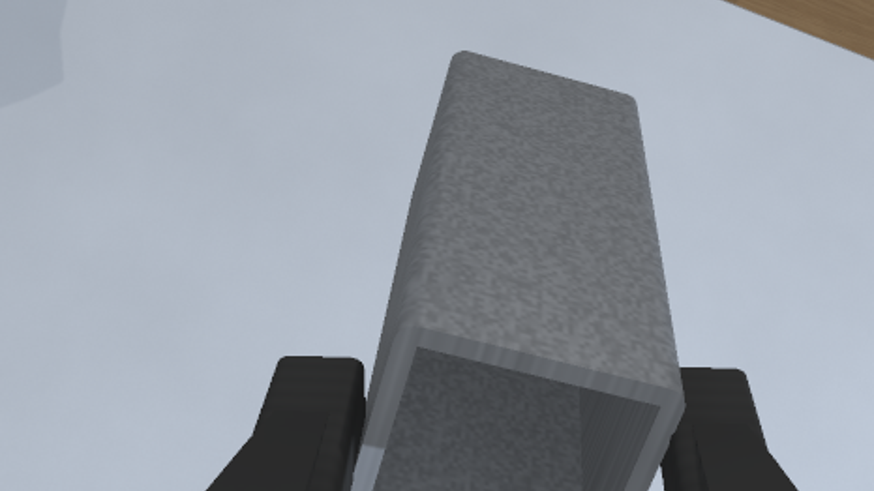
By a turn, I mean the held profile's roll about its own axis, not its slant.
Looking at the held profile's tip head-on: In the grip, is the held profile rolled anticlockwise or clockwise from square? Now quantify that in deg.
anticlockwise, 14.6°

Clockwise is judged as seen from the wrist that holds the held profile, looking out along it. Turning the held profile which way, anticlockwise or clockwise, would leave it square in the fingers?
anticlockwise

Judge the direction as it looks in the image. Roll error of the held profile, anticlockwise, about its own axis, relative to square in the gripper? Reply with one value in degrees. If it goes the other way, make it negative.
-14.6
